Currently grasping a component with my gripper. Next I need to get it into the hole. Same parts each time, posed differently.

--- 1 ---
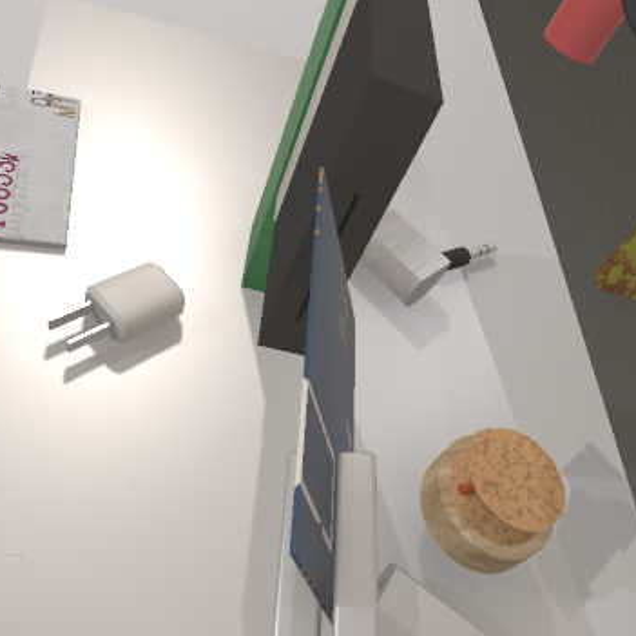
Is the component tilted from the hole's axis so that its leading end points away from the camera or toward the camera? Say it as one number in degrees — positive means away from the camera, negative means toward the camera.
0
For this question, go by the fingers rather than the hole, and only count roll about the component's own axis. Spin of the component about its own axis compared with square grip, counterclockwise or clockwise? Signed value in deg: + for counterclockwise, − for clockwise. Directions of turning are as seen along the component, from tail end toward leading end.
8
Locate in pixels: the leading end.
[339, 254]
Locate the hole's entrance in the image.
[323, 265]
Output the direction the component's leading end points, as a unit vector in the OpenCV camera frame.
[0.00, -0.76, 0.65]

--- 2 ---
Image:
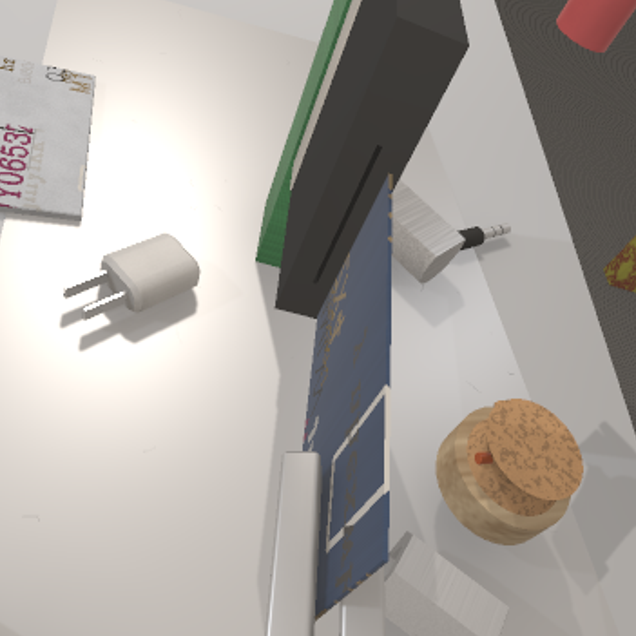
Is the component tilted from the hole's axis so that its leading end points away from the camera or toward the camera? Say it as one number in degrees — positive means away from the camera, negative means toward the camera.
0
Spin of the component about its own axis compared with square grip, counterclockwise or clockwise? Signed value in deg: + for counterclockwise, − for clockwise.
-20
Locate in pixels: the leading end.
[350, 253]
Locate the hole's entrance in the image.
[343, 222]
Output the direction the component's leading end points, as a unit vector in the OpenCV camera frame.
[0.03, -0.76, 0.65]
